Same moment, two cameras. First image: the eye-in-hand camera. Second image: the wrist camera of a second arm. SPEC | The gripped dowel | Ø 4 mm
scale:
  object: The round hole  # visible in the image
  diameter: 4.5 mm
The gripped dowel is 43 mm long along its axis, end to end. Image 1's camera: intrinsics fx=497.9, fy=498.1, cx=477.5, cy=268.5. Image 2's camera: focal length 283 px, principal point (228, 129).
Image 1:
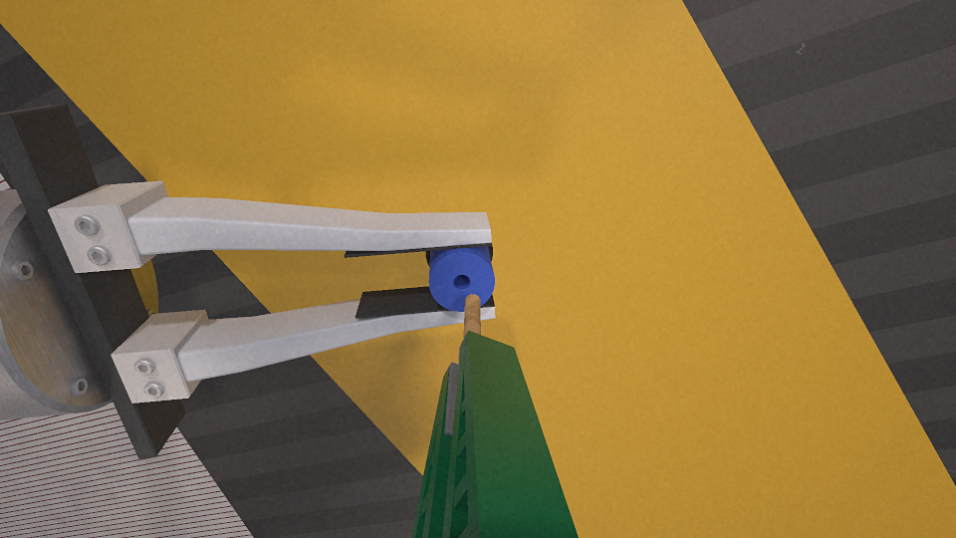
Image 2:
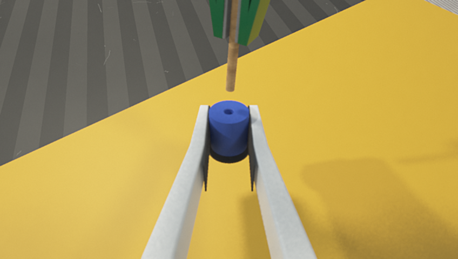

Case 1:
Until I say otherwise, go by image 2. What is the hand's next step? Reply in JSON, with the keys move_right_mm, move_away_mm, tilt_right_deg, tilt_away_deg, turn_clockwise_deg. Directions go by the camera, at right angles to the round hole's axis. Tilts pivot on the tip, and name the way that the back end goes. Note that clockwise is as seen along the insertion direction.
{"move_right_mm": -0.4, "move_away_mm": -2.3, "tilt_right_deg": -4, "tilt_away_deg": 4, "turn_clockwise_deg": 0}
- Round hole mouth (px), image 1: (462, 282)
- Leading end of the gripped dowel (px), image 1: (472, 300)
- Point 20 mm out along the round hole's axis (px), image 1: (465, 319)
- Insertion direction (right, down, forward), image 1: [-0.07, -0.41, 0.91]
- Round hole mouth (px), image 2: (228, 111)
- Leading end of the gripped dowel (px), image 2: (230, 89)
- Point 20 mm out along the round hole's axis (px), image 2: (229, 71)
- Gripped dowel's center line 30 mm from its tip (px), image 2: (235, 21)
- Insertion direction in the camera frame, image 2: [0.00, 0.78, 0.63]
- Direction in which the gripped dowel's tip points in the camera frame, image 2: [-0.07, 0.73, 0.68]
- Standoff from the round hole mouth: 0.010 m
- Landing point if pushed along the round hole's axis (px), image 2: (229, 108)
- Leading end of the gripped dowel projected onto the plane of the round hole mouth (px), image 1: (470, 283)
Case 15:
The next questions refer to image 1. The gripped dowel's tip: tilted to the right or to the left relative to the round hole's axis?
Right
